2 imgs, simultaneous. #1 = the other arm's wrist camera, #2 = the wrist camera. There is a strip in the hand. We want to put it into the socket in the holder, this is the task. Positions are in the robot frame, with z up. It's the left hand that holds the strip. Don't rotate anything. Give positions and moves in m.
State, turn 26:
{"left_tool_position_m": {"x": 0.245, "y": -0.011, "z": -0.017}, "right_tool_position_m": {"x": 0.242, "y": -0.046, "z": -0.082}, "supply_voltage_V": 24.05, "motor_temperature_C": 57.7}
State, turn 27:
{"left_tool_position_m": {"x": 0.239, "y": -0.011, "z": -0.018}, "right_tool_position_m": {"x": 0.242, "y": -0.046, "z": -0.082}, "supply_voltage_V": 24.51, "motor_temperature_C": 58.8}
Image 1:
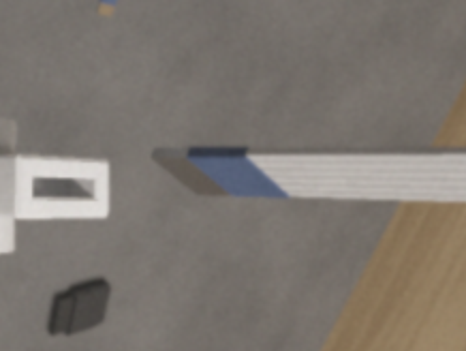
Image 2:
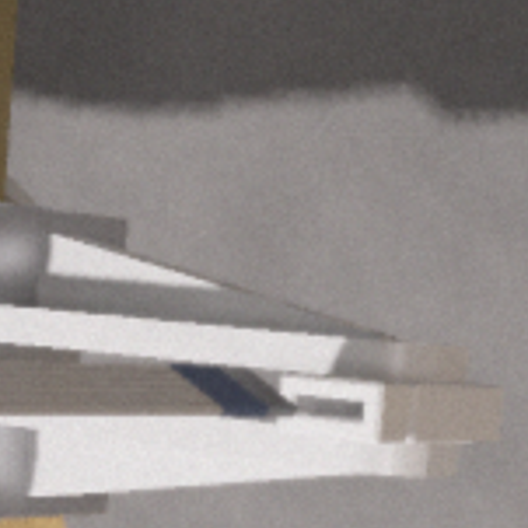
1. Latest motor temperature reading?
58.8 C

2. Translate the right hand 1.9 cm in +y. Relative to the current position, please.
{"x": 0.000, "y": 0.019, "z": 0.000}
